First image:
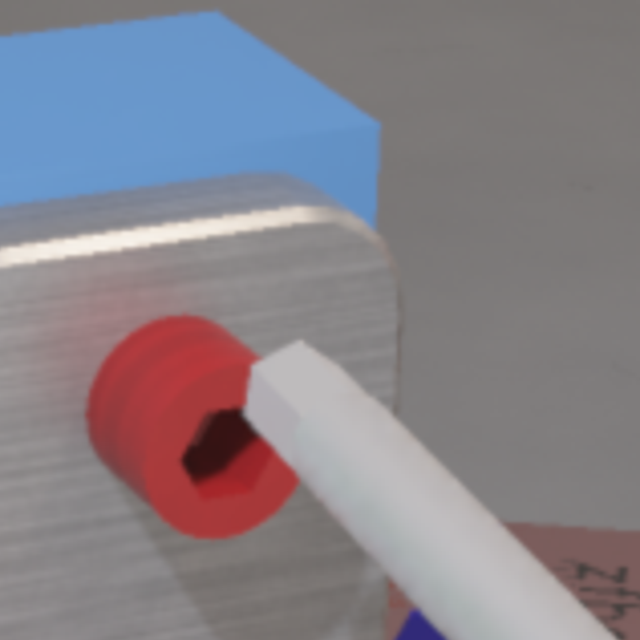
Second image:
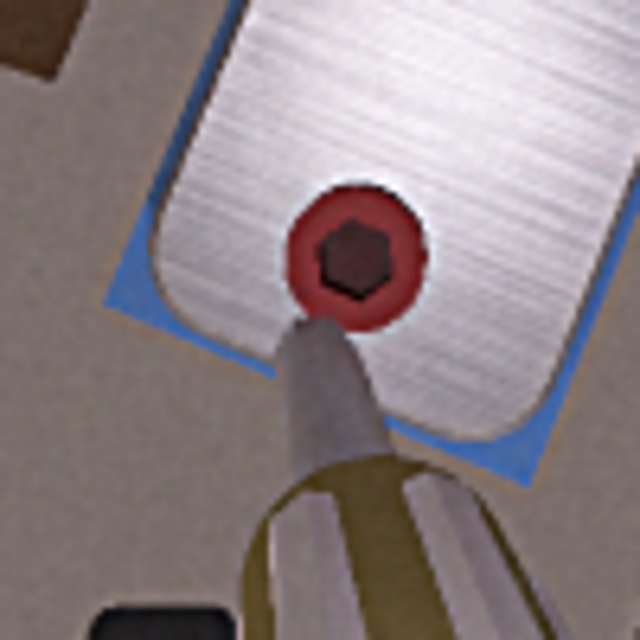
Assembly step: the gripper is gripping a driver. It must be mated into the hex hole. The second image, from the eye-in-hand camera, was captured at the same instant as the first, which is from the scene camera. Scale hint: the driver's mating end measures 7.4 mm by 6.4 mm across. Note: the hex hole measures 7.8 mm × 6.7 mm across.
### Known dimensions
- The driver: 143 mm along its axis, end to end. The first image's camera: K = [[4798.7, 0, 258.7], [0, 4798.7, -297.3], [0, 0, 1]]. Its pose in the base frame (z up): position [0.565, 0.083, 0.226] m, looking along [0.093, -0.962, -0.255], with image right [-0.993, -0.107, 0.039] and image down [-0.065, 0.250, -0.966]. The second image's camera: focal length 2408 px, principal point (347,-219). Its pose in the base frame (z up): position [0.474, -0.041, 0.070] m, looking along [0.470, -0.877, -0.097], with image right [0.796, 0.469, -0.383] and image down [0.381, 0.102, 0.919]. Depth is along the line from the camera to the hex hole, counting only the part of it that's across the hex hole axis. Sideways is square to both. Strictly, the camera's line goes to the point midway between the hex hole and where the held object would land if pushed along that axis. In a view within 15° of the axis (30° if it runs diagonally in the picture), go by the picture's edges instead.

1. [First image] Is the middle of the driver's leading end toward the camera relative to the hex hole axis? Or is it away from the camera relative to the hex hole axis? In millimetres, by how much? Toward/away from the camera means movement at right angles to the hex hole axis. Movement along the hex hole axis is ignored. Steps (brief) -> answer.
Tip at (288,388), hex hole at (228,452)
Gap along the axis ≈ 8.1 mm
Pushed straight in, it lands at (236,345)
Its miss has a component of 61.8 px toward the camera
Scale that way ≈ 11.69 px/mm
Offset = 61.8 / 11.69 = 5.3 mm
Answer: Toward, 5.3 mm

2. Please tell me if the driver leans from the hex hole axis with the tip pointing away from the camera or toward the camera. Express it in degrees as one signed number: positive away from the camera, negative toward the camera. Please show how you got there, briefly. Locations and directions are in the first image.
Tip at (288,388)
30 mm back along its center line: (459,566)
If it were straight, that would be at (502,562)
The difference has a component of 29.6 px toward the camera
At about 12.53 px/mm, that's 29.6 / 12.53 = 2.4 mm
Its rear end leans asin(2.4 / 30) = 5° that way, so its tip points away from the camera
Answer: 5

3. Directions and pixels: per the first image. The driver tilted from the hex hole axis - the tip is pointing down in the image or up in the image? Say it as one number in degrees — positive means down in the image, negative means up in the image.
-4

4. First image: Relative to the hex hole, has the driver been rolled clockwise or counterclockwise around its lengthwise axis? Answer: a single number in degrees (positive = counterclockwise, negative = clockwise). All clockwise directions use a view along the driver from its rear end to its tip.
23
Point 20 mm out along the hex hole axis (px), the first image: (360,566)
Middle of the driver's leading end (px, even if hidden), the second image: (314,352)
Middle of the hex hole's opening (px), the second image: (355,260)
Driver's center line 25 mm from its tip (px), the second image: (328,404)
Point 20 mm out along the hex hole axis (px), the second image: (347,278)
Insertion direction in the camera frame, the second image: [0.03, 0.12, 0.99]
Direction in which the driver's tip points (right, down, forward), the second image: [-0.06, 0.07, 1.00]
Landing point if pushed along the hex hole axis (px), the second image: (318,341)

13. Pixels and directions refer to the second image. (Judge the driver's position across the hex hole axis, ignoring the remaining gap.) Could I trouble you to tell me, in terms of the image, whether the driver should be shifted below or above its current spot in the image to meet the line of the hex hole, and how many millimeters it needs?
Above, 7.3 mm

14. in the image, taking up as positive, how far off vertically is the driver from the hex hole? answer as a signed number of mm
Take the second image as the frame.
-7.3 mm

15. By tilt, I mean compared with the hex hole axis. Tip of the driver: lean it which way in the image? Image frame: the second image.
Right

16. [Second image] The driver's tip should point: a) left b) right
b
